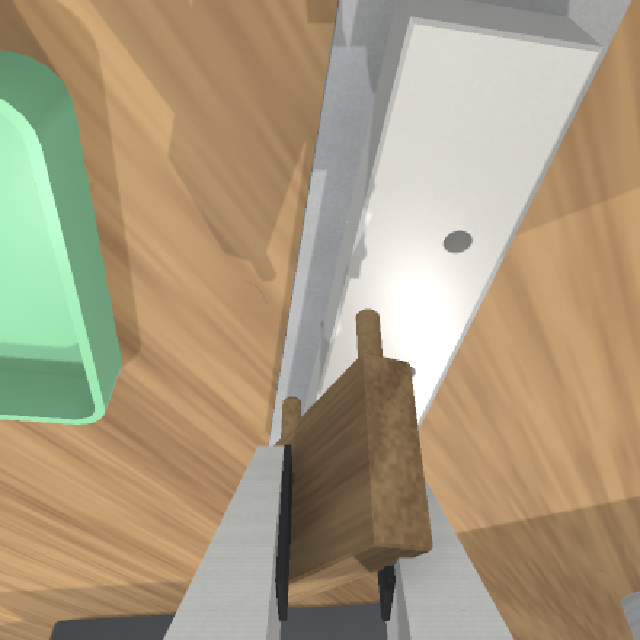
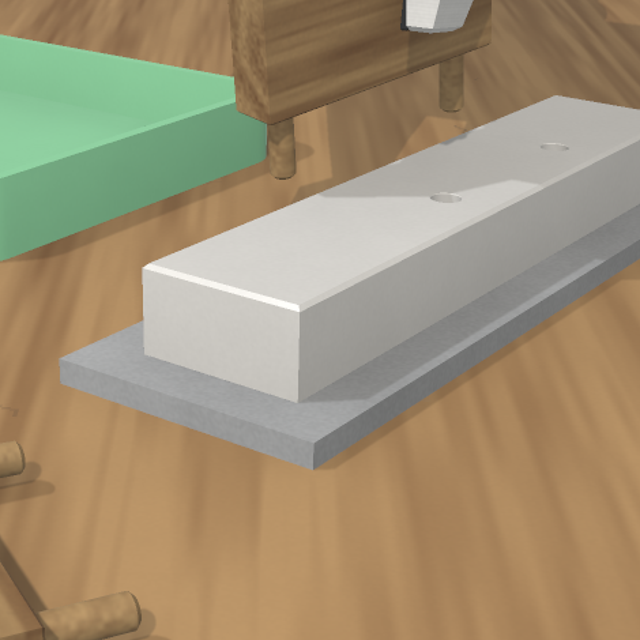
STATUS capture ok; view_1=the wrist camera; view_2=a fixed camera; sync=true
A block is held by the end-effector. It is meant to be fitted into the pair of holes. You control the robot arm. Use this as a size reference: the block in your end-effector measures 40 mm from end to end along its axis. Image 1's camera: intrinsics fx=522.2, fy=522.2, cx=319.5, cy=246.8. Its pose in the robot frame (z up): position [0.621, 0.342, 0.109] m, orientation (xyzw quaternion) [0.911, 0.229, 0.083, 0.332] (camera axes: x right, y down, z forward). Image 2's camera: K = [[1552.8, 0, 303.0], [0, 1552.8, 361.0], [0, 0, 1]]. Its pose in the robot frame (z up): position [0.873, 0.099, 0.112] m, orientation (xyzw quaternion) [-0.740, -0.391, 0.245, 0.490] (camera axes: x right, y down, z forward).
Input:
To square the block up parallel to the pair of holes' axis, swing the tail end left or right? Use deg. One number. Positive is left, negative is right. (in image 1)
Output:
-1
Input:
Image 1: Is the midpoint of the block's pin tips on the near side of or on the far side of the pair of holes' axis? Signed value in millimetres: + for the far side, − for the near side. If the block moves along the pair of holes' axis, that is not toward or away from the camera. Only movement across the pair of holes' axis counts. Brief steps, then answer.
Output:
Image 1: leading end at (325, 361), pair of holes at (427, 315)
Image 2: leading end at (370, 141), pair of holes at (503, 171)
Let g be the gap along the axis, d the offset away from image 1's camera, and s the offset to the right in image 1
s ≈ -22.6 mm
In image 1 it looks 5.8 mm out along the axis: 0.75 g + 0.66 d + 0.09 s = 5.8
In image 2 it looks 3.8 mm out along the axis: 0.96 g - 0.28 d - 0.05 s = 3.8
Solving: g = 4.7 mm, d = 6.5 mm
Answer: +6.5
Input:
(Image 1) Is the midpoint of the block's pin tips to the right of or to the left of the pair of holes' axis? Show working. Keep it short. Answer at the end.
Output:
Leading end at (325, 361), pair of holes at (427, 315)
Gap along the axis ≈ 4.6 mm
Pushed straight in, it lands at (324, 344)
Its miss has a component of 105.5 px left
Scale that way ≈ 4.68 px/mm
Offset = 105.5 / 4.68 = 22.5 mm
Answer: Left
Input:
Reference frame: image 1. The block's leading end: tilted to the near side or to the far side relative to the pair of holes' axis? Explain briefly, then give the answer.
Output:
If it were straight, the block would be seen about 52° from end-on
It's seen about 61° from end-on
Its tail end leans 61 - 52 = 9° to the far side, so its leading end points to the near side
Answer: Near side
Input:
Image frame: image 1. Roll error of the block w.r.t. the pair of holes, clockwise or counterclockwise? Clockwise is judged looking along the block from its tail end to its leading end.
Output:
Clockwise
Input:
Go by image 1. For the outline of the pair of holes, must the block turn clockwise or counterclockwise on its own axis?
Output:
Counterclockwise
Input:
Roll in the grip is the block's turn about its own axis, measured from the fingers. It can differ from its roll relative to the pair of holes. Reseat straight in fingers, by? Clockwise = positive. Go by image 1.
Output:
-23°
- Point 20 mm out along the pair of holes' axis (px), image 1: (445, 397)
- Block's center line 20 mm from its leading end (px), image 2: (367, 31)
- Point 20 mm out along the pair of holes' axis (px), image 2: (511, 58)
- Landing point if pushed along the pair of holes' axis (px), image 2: (369, 166)
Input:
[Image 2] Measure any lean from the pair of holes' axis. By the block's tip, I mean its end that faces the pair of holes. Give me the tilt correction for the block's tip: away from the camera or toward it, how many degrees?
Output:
Toward the camera, 8°
